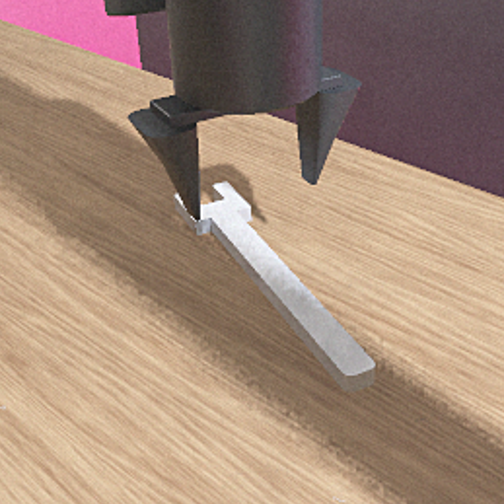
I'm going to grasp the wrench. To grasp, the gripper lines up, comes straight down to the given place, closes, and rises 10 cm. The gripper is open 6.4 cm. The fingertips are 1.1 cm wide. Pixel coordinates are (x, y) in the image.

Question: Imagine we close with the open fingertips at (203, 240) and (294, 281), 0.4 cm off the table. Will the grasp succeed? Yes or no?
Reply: No
